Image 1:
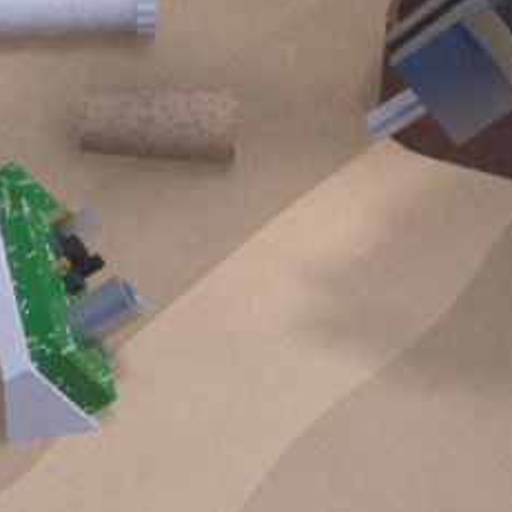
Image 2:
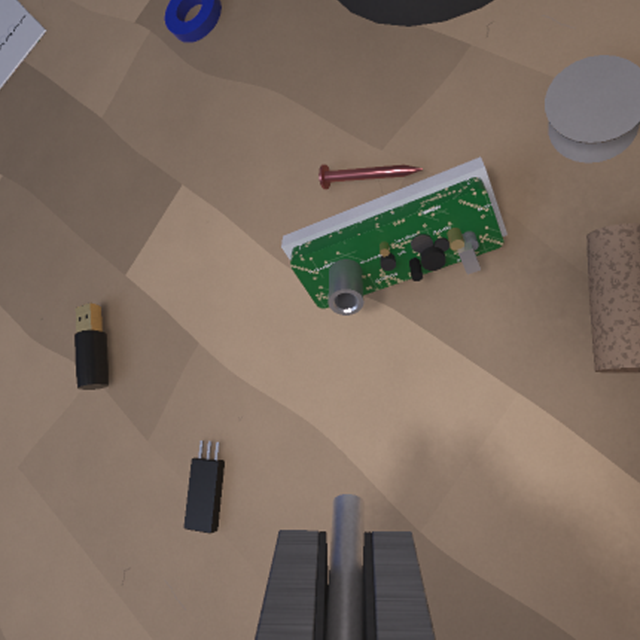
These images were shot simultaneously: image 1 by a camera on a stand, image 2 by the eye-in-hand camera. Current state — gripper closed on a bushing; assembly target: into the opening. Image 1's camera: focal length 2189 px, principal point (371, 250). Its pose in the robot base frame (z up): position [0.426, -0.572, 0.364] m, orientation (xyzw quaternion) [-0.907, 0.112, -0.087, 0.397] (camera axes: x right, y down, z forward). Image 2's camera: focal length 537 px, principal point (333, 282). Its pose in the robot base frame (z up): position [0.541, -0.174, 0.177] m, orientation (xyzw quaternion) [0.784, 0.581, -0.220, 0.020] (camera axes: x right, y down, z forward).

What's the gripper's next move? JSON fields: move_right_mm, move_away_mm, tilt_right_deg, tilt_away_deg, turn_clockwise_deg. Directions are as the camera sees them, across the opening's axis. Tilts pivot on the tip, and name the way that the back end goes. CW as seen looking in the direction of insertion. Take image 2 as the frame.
{"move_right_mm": 0.0, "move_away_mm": 3.2, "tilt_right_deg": 2, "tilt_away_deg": 1, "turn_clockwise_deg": 0}
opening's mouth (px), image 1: (131, 294)
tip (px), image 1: (373, 128)
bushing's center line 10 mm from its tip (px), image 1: (412, 103)
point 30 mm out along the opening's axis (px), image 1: (243, 225)
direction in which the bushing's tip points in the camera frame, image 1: [-0.83, 0.52, 0.20]
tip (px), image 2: (348, 502)
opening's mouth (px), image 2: (346, 302)
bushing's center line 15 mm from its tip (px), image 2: (346, 576)
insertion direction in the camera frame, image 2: [0.01, -0.65, 0.76]
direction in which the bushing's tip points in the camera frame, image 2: [0.05, -0.63, 0.78]
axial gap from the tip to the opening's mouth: 66.5 mm
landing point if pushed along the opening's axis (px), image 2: (345, 295)
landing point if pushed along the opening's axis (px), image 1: (123, 283)
